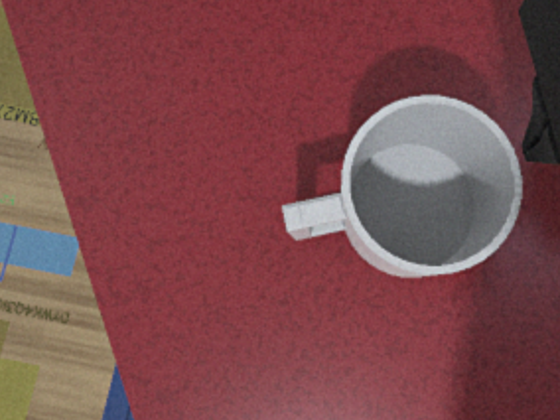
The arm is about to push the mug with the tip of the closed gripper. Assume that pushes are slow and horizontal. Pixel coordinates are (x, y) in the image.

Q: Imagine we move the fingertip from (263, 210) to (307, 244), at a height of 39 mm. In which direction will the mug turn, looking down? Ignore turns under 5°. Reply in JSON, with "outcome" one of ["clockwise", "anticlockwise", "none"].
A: {"outcome": "anticlockwise"}
